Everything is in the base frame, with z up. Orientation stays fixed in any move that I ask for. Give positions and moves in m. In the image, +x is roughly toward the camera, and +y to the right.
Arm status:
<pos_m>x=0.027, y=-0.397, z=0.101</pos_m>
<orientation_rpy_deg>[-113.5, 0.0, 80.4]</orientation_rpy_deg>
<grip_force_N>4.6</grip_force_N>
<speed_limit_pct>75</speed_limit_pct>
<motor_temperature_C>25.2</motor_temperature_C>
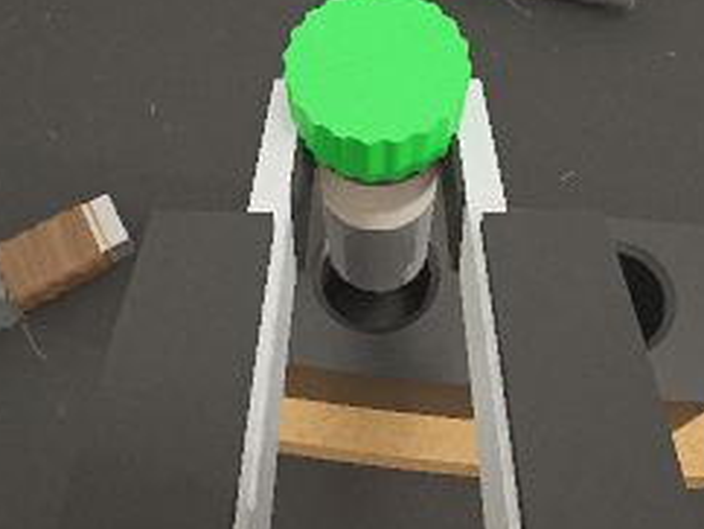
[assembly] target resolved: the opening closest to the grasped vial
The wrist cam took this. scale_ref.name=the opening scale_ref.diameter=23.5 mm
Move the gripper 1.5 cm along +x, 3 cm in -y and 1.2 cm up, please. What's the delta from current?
x=0.015, y=-0.030, z=0.012
